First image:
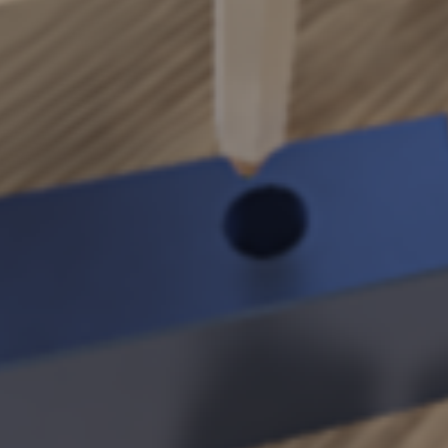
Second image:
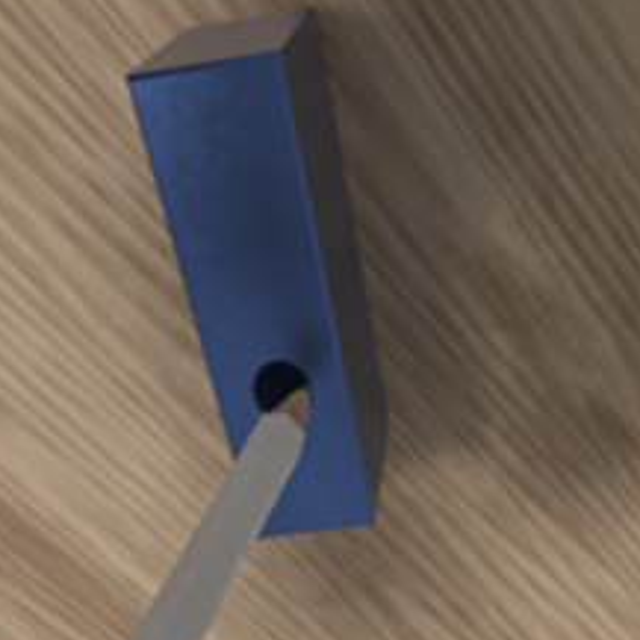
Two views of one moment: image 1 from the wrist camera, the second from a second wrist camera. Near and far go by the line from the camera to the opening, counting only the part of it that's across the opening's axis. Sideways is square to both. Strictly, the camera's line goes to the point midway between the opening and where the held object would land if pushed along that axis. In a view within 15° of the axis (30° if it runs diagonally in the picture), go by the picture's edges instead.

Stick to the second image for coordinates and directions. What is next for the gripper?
Swing the held pencil's rear end 5.9 degrees right and 8.6 degrees towards the camera, pivoting on its leading end. Move the held pencil 3 mm left and 4 mm away from the camera. Then slide it straight in.
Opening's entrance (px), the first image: x=266, y=221
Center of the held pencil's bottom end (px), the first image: x=247, y=177
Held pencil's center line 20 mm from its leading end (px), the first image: x=250, y=120
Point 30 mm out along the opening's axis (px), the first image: x=243, y=96
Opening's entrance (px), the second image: x=282, y=392
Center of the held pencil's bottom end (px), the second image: x=309, y=385
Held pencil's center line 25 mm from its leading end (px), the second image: x=263, y=467
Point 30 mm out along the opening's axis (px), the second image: x=255, y=472
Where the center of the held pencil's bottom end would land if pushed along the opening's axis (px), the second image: x=311, y=380
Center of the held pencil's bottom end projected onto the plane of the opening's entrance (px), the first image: x=249, y=186

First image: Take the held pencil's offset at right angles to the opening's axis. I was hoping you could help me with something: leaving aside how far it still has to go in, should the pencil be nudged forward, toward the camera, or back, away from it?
forward
